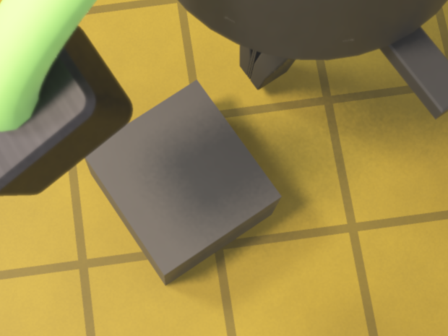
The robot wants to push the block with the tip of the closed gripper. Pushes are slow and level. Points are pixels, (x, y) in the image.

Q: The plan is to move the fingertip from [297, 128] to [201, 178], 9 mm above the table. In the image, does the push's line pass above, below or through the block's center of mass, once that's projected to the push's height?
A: Through it

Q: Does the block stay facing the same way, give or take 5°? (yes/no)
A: yes
